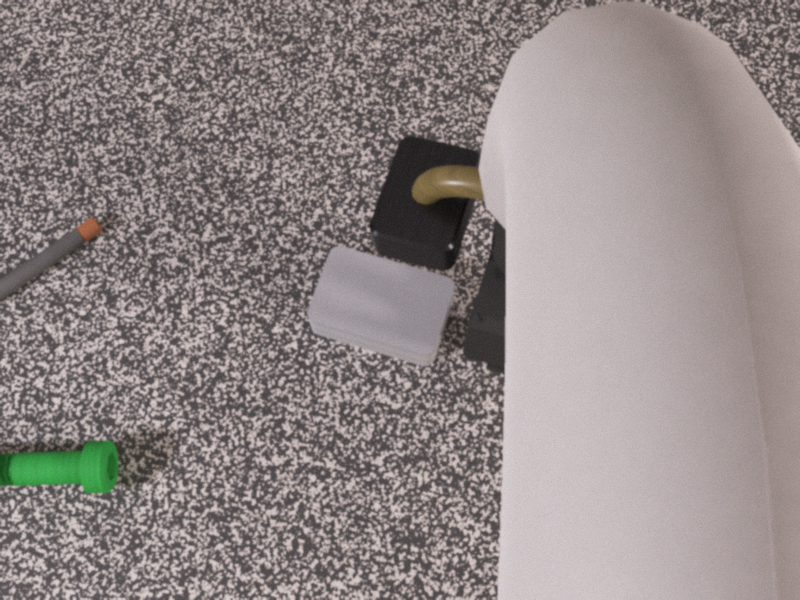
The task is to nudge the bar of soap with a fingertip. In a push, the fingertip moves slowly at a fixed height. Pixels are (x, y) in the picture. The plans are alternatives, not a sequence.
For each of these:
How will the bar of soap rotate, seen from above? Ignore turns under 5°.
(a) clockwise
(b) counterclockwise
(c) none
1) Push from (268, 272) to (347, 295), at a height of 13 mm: c
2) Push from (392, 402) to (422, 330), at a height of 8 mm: b
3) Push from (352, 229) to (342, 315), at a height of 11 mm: b
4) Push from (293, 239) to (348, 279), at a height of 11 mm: c
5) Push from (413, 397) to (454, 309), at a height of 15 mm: b
